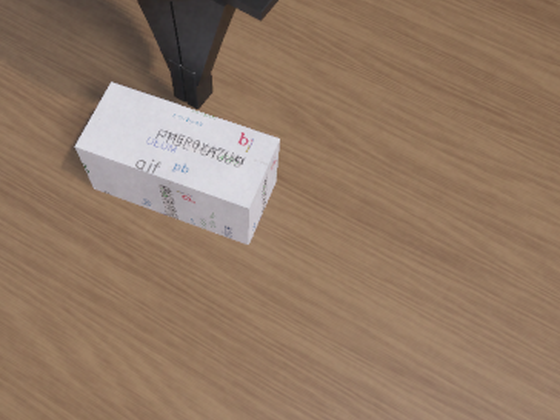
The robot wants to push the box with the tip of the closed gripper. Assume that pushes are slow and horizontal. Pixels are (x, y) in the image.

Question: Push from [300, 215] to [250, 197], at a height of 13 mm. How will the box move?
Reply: It slides along with almost no turn.
